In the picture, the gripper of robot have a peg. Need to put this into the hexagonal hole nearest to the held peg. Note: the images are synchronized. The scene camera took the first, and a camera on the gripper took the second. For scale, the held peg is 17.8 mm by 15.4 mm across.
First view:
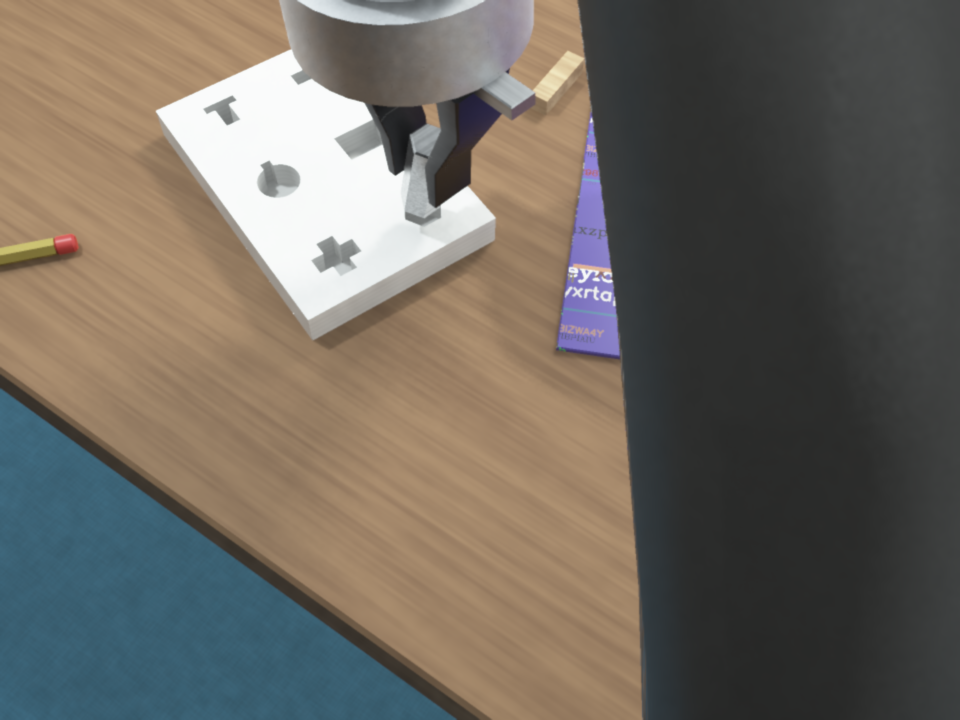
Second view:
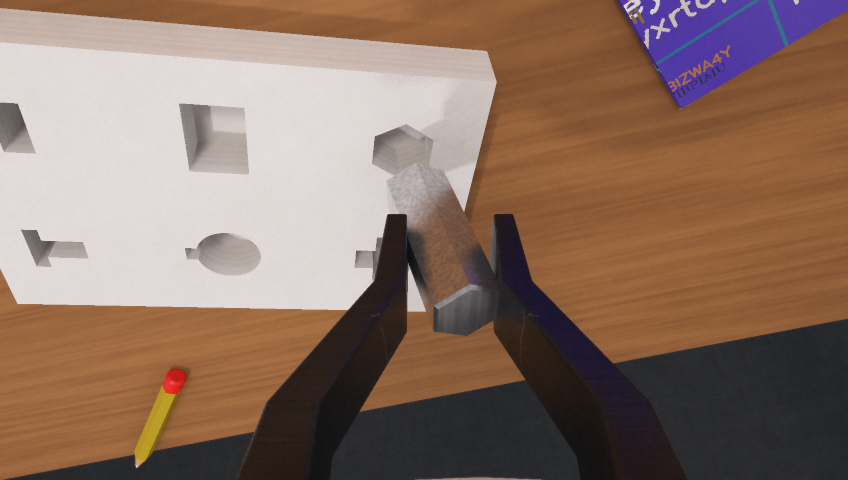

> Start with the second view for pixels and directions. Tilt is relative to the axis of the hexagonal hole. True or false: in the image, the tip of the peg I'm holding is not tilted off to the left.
False
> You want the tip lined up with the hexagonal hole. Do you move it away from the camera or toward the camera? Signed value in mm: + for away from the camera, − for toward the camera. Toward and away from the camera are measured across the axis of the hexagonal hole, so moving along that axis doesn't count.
-3.4
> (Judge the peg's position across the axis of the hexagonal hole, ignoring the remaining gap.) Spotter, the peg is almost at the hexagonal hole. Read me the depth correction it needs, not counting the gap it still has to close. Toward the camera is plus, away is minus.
+3.4 mm
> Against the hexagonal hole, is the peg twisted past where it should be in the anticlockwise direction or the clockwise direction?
anticlockwise
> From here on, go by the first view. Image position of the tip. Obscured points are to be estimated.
(420, 200)
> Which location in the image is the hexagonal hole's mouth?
(422, 210)
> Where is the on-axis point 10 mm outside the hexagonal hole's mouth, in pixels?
(422, 195)
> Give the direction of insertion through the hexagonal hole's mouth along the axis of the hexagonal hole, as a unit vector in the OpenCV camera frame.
[-0.02, 0.51, 0.86]
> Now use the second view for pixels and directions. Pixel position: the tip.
(414, 187)
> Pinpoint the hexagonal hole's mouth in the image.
(402, 152)
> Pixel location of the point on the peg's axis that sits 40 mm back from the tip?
(462, 300)
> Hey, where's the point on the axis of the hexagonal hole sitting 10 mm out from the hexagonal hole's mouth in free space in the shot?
(404, 175)
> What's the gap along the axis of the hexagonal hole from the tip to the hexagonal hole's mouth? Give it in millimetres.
11.1 mm
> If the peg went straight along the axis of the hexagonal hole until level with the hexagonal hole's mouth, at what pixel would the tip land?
(411, 161)
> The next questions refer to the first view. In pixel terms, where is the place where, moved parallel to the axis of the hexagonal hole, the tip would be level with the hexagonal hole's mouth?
(420, 217)
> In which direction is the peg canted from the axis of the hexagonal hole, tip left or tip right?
left
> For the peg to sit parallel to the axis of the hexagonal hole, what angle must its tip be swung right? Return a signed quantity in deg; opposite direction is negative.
7
